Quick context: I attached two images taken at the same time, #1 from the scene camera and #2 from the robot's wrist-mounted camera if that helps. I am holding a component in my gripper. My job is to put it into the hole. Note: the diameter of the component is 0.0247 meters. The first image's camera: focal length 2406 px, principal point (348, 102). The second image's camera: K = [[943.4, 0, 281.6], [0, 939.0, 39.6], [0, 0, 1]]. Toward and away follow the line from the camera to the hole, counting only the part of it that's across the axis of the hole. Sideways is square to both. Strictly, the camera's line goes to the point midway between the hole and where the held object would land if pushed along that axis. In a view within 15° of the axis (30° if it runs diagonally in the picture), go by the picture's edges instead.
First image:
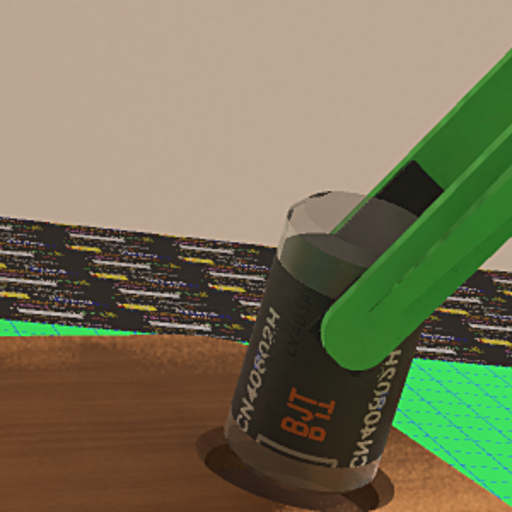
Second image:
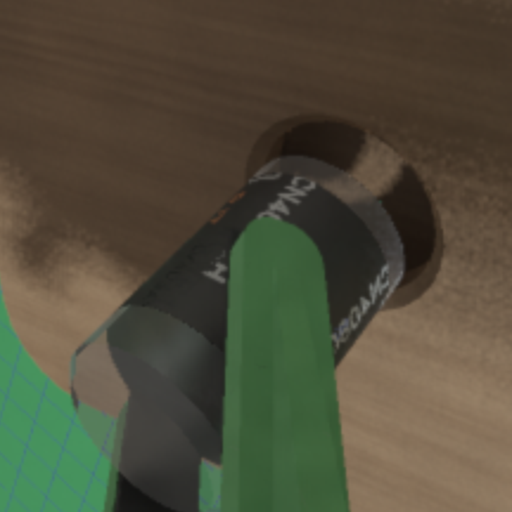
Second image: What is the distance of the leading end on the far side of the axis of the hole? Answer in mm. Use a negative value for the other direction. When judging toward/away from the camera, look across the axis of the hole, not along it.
+0.1

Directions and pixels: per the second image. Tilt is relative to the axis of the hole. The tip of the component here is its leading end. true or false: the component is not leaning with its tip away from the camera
true

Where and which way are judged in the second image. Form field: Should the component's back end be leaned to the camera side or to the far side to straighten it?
The back end should be leaned 7.6° to the camera side.

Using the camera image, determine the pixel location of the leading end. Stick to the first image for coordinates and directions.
(297, 458)

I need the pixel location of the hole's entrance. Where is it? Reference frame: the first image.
(295, 467)

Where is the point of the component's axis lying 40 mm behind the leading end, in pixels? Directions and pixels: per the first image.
(367, 232)

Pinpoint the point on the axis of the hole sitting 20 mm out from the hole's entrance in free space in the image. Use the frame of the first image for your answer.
(326, 349)

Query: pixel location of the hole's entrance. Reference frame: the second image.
(338, 215)

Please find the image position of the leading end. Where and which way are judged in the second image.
(332, 221)

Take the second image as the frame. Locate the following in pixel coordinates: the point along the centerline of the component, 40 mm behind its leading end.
(148, 431)

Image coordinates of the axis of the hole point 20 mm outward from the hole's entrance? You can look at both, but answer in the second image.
(264, 295)

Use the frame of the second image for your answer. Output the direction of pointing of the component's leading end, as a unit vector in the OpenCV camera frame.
[0.56, -0.46, 0.69]

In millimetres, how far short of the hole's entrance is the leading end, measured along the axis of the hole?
1.5 mm

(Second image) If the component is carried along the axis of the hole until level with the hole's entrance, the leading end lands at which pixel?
(338, 215)

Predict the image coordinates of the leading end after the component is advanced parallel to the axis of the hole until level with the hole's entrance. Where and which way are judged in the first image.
(295, 467)

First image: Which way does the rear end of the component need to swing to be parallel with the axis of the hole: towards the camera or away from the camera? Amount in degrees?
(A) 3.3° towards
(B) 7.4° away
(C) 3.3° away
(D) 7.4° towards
B

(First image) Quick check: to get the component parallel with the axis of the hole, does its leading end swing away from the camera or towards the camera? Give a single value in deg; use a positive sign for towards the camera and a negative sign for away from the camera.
+7.4
